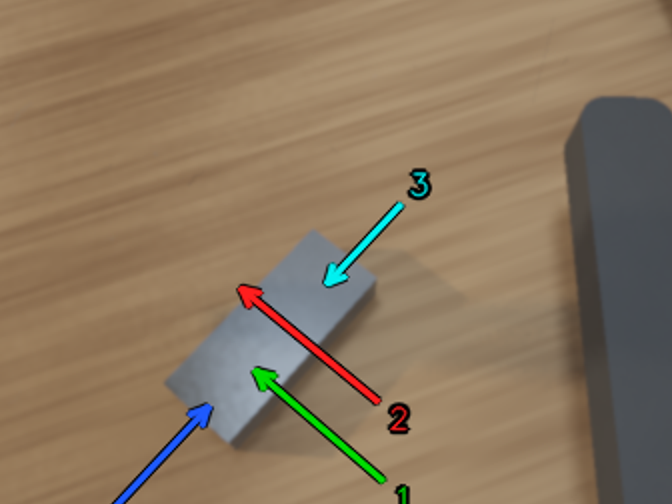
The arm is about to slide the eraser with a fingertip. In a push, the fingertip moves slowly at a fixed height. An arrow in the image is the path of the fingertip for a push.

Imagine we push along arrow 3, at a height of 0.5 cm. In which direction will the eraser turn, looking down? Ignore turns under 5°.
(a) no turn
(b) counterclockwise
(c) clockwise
a
